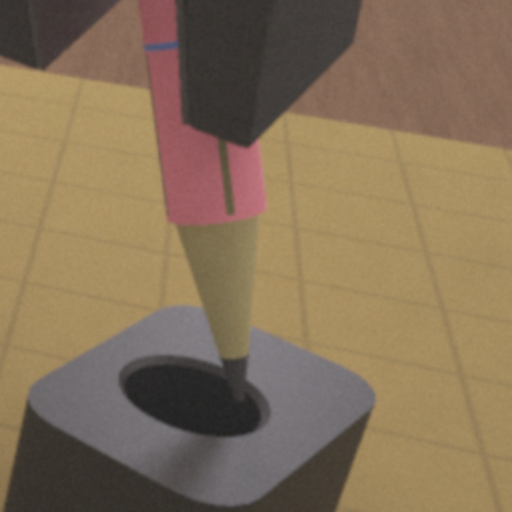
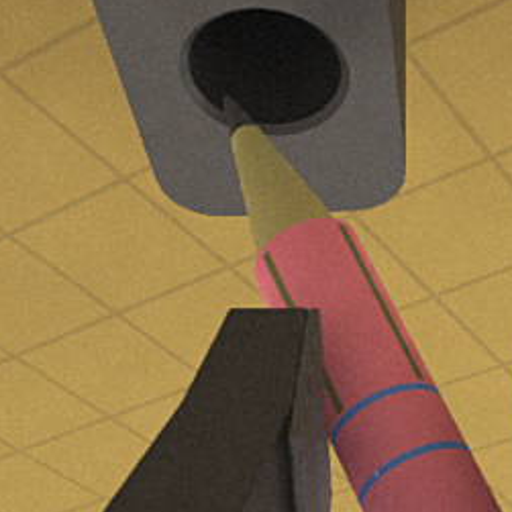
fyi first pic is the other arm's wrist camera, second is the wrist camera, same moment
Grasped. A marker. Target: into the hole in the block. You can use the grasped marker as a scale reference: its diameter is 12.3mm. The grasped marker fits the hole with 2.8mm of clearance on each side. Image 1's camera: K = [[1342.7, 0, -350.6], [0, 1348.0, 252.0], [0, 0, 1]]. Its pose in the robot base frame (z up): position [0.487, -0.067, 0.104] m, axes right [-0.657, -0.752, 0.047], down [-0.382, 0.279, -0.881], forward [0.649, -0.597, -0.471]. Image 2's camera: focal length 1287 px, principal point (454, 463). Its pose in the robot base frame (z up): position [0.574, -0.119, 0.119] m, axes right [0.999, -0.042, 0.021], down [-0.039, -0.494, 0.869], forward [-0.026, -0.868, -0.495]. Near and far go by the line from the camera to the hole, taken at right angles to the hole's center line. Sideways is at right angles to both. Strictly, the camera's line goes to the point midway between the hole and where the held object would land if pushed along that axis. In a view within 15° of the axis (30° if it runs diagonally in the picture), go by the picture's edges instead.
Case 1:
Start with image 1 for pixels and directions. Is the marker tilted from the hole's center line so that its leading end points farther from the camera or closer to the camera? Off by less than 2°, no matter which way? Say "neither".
closer
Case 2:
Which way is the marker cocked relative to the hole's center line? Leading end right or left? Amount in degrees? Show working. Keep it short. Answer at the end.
Leading end at (239, 400)
30 mm back along its center line: (212, 182)
If it were straight, that would be at (300, 200)
The difference has a component of 90.3 px left
At about 8.46 px/mm, that's 90.3 / 8.46 = 10.7 mm
Its back end leans asin(10.7 / 30) = 21° that way, so its leading end points right
Answer: right, 21°
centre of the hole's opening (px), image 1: (193, 394)
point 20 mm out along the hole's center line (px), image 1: (230, 265)
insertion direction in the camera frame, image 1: [-0.05, 0.88, 0.47]
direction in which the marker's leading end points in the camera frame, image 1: [0.19, 0.97, 0.16]
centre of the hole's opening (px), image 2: (264, 75)
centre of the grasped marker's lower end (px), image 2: (227, 99)
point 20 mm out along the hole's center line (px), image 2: (255, 207)
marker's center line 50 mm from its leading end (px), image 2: (392, 431)
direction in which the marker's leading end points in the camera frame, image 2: [-0.41, -0.80, 0.44]
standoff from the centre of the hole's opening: 0.4 mm
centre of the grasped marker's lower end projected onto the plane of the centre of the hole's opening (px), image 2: (228, 97)
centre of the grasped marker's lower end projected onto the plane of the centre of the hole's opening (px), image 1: (238, 402)
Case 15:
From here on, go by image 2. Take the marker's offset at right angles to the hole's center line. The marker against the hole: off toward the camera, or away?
away
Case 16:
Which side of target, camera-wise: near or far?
Far.
